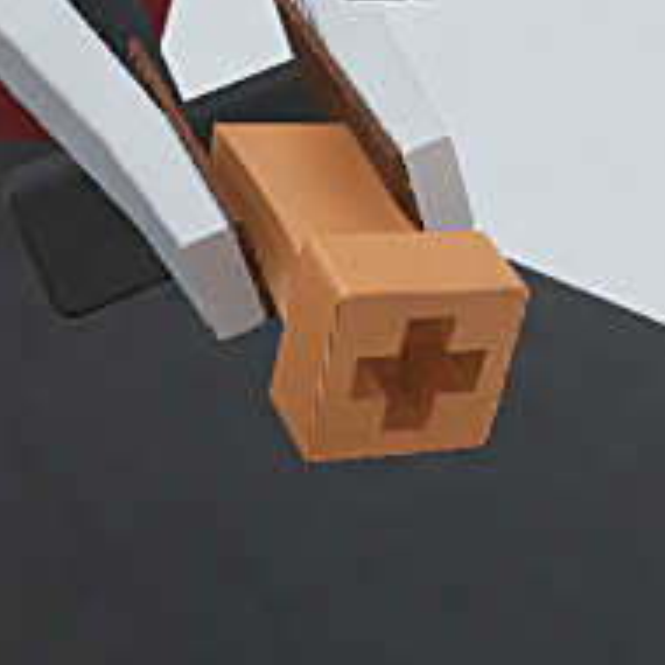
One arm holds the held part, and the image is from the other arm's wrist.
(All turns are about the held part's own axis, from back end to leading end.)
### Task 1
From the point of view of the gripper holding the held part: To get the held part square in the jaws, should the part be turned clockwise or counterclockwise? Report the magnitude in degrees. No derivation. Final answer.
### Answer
26° clockwise
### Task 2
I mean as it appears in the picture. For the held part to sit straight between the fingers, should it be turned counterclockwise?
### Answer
Yes
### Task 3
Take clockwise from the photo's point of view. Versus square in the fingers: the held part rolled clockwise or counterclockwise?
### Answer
Clockwise
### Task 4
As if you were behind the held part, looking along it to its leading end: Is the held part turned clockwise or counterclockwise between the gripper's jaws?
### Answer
Counterclockwise
